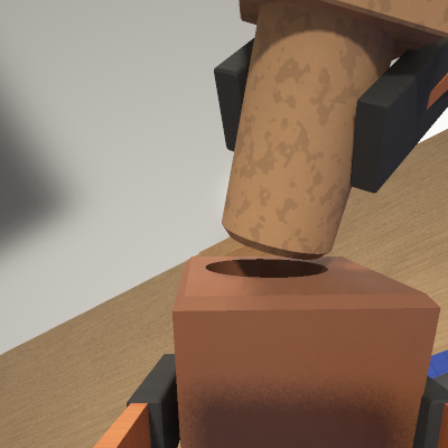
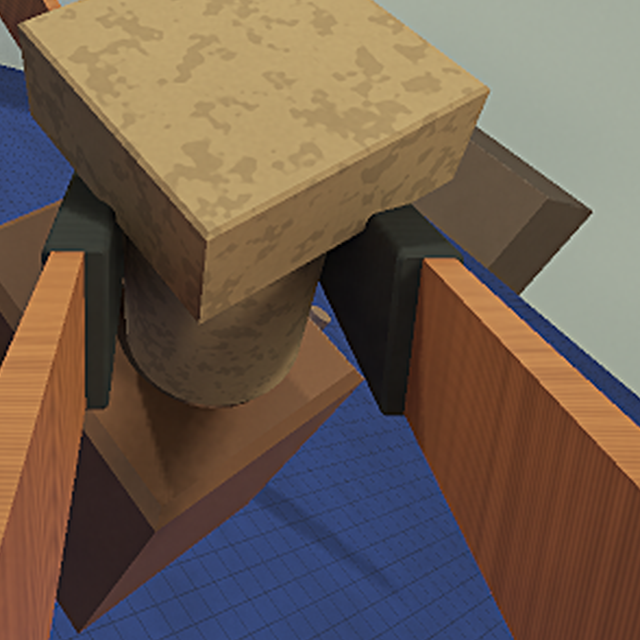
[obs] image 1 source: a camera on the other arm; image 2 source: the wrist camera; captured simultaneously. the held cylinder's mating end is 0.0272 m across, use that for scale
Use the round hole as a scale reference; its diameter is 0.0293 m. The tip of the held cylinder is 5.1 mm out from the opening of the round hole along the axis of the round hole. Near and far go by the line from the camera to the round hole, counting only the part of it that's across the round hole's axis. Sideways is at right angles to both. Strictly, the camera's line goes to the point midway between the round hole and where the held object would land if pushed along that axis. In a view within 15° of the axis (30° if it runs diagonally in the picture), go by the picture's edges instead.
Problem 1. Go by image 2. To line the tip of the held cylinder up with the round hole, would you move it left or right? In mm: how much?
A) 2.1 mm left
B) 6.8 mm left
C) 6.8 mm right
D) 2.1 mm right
A
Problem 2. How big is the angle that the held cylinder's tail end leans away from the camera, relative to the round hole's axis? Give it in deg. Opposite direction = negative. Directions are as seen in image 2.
-7
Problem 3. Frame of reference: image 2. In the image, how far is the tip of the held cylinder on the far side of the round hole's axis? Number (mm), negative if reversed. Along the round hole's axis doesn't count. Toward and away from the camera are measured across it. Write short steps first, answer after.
Image 2: tip at [212, 332], round hole at [200, 326]
Image 1: tip at [275, 243], round hole at [266, 267]
Let g be the gap along the axis, d the offset away from image 2's camera, and s the offset to the right in image 2
s ≈ 2.1 mm
In image 2 it looks 0.1 mm out along the axis: 0.59 g + 0.81 d - 0.01 s = 0.1
In image 1 it looks 5.6 mm out along the axis: 0.99 g - 0.08 d + 0.12 s = 5.6
Solving: g = 5.1 mm, d = -3.6 mm
So: -3.6
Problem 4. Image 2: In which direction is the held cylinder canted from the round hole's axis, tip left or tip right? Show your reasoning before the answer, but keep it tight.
Tip at [212, 332]
50 mm back along its center line: [240, 95]
If it were straight, that would be at [347, 104]
The difference has a component of 95.9 px left
At about 8.98 px/mm, that's 95.9 / 8.98 = 10.7 mm
Its tail end leans asin(10.7 / 50) = 12° that way, so its tip points right
So: Right
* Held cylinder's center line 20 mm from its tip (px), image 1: [297, 151]
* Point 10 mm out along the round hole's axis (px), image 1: [267, 222]
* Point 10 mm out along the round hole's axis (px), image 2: [219, 293]
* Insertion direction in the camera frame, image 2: [-0.24, 0.61, 0.76]
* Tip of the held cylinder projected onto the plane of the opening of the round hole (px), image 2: [202, 348]
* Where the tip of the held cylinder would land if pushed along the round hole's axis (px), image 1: [274, 265]
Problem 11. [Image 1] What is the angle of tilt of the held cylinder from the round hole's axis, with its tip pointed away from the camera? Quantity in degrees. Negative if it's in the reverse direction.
7
